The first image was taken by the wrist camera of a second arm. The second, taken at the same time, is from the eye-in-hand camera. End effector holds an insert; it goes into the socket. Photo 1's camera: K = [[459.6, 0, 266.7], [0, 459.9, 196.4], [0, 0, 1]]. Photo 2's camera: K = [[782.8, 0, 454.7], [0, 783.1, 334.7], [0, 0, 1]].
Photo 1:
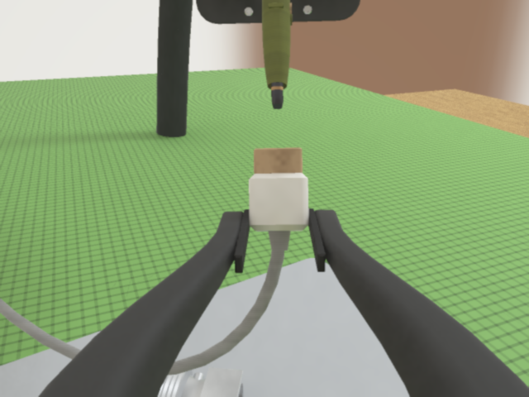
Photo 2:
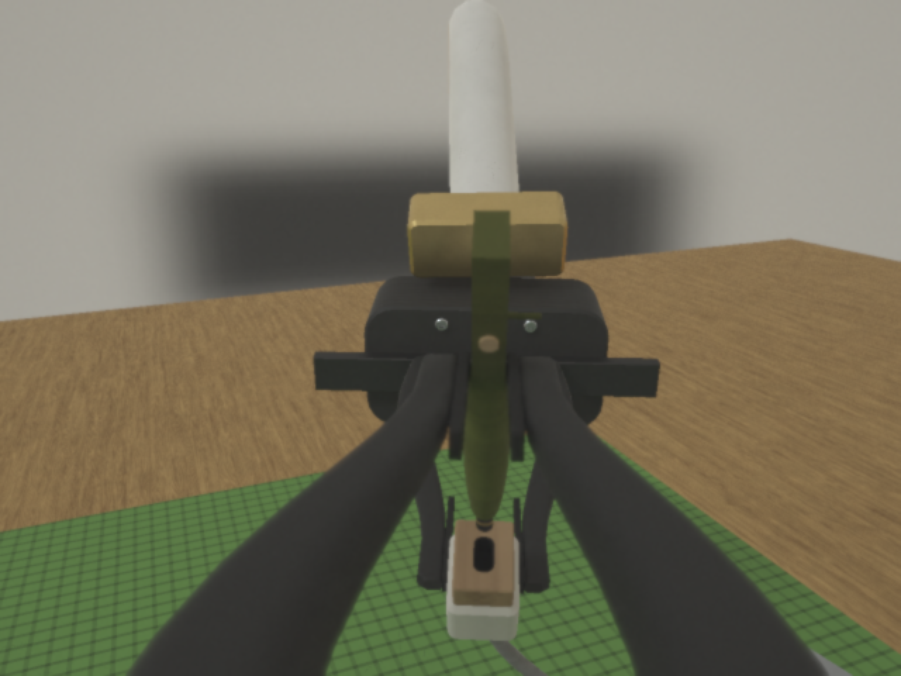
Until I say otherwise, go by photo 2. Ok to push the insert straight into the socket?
Yes. It's lined up and straight, so guide it straight in.
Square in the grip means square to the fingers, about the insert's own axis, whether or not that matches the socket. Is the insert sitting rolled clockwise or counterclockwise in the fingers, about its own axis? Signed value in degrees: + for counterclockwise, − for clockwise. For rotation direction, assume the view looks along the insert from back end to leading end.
0
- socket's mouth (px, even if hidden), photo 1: (278, 153)
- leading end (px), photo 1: (277, 106)
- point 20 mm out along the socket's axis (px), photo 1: (277, 90)
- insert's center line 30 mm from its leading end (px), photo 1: (276, 14)
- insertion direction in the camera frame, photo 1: [0.01, 1.00, -0.09]
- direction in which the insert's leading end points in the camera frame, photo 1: [0.01, 1.00, -0.09]
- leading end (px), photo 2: (484, 520)
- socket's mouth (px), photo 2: (483, 554)
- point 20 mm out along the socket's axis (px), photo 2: (485, 507)
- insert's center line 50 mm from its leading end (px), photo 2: (488, 367)
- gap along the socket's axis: 14.9 mm
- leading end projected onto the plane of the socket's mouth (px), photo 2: (483, 554)
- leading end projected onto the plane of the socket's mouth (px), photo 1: (278, 153)
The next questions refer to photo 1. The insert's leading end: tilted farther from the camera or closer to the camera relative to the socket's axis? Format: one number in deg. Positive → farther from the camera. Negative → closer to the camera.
0
